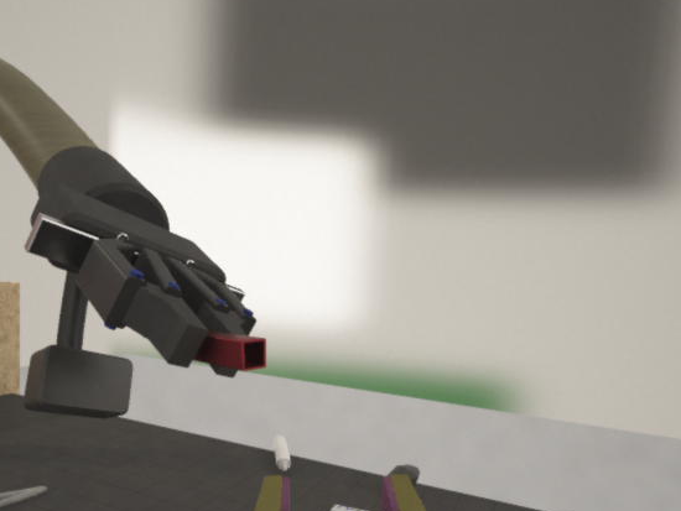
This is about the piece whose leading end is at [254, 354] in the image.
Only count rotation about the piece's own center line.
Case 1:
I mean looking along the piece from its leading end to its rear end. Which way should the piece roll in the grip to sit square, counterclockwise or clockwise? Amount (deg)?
clockwise, 18 degrees

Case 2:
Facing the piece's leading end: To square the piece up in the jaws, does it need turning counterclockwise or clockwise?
clockwise
